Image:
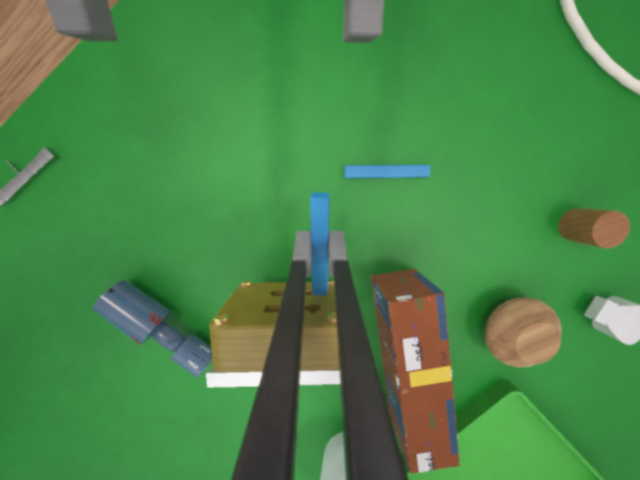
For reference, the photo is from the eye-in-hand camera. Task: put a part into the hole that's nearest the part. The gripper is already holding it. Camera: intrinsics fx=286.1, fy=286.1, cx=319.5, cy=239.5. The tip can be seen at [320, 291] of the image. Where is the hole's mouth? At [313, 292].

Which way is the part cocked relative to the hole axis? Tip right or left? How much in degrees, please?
0°
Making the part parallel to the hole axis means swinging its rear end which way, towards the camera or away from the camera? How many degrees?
away, 22°
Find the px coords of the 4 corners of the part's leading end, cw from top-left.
[313, 287], [327, 288], [326, 295], [311, 294]
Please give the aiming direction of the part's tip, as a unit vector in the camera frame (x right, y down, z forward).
[0.00, 0.84, 0.54]
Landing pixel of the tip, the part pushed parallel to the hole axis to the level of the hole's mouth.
[320, 294]
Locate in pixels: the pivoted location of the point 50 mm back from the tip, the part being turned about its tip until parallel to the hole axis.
[318, 195]
